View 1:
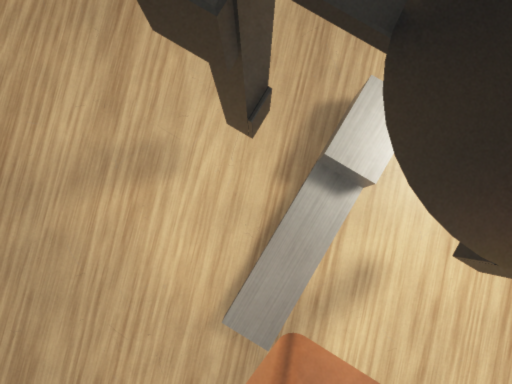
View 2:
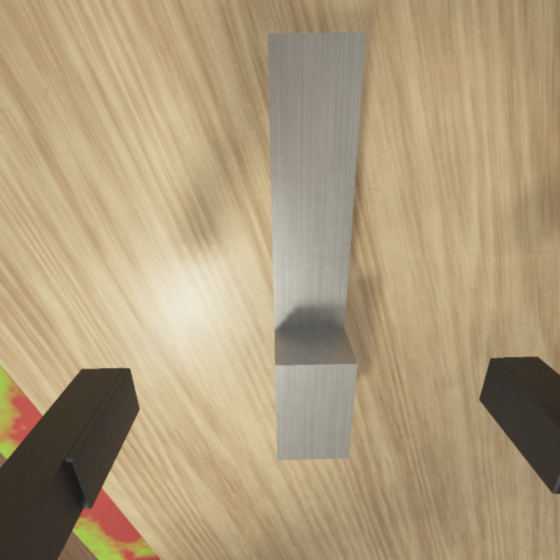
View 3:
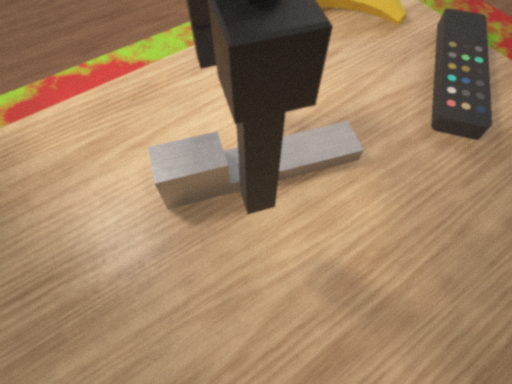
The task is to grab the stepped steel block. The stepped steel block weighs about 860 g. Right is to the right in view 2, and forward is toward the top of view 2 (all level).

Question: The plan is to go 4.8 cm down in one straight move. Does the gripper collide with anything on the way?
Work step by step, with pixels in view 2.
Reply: Path of the gripper's tip: (310, 383) to (299, 310)
Height above the table: 5.9 cm to 1.1 cm
Nothing is in the way.
Answer: No.
